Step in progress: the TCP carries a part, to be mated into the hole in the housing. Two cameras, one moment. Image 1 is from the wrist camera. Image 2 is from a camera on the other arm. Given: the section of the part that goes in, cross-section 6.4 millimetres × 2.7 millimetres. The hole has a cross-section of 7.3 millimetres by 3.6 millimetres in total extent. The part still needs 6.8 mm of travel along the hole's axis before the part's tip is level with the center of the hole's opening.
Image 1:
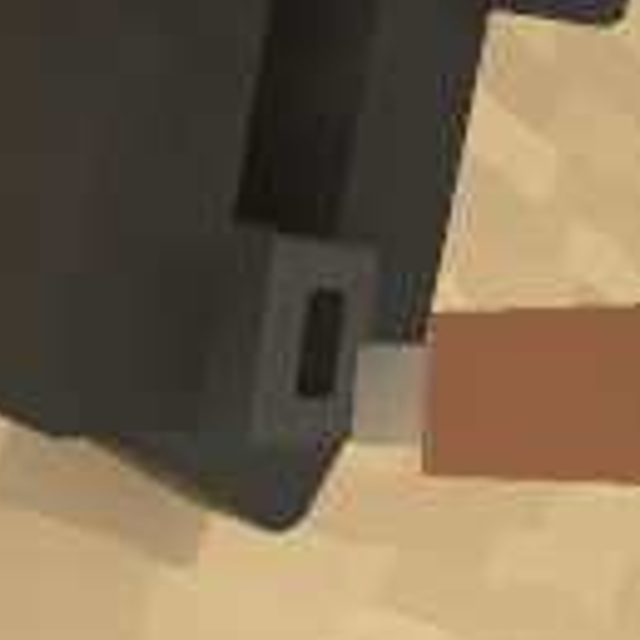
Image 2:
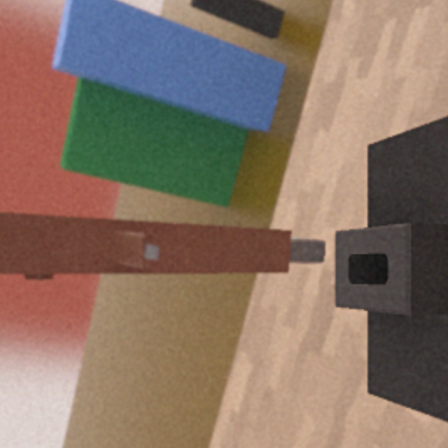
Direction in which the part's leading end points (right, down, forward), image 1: [-0.81, -0.02, 0.59]
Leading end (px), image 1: (369,396)
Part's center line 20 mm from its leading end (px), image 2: (144,244)
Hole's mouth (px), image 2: (366,269)
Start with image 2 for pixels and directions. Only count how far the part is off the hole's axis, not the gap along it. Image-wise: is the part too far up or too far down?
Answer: Too far up
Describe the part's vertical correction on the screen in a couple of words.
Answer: Move it down
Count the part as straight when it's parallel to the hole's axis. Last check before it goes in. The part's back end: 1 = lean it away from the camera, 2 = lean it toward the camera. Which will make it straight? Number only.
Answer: 1
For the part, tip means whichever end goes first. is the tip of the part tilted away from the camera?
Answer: yes
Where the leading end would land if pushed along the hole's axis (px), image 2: (355,251)
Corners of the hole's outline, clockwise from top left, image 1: (308,287), (347,290), (332,398), (294,398)
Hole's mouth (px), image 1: (321,344)
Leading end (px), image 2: (306,250)
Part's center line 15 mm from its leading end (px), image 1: (562,396)
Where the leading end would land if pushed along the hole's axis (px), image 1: (293,377)
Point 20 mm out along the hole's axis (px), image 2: (204,269)
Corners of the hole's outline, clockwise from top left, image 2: (347,254), (388,252), (388,285), (347,283)
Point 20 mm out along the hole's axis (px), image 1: (562,400)
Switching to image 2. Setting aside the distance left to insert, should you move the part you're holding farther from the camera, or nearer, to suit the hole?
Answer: Nearer
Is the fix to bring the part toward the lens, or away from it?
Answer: Toward the lens, 2 mm.
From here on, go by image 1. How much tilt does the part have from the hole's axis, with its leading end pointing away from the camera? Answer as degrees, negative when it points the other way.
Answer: 2
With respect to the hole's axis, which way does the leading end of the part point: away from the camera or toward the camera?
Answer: Away
